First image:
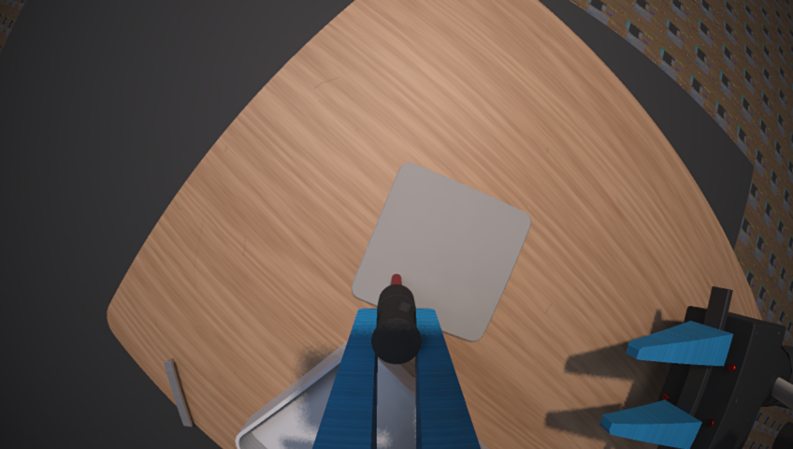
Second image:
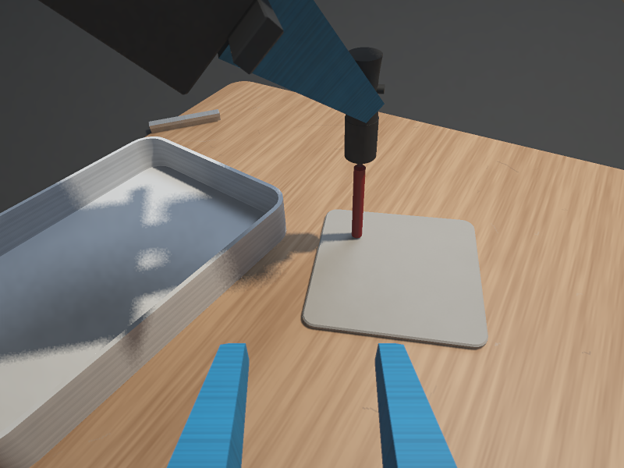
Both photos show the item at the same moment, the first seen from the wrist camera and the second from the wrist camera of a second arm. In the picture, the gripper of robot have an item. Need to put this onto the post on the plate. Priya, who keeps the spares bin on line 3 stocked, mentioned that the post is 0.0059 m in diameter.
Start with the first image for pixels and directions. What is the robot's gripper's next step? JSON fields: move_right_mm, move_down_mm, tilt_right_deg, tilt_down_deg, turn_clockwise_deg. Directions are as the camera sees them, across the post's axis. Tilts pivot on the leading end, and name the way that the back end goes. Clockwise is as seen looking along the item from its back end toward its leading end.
{"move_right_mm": 0.0, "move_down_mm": 0.0, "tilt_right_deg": 0, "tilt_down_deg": 0, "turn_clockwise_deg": 0}
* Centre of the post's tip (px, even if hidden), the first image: (396, 298)
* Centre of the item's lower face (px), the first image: (396, 301)
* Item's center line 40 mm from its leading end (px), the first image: (396, 332)
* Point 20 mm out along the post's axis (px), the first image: (396, 310)
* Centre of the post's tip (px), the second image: (359, 165)
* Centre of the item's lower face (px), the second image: (360, 155)
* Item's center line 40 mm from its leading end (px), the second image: (363, 73)
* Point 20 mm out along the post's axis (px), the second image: (361, 128)
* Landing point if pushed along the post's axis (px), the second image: (359, 165)
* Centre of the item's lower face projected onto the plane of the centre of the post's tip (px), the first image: (396, 298)
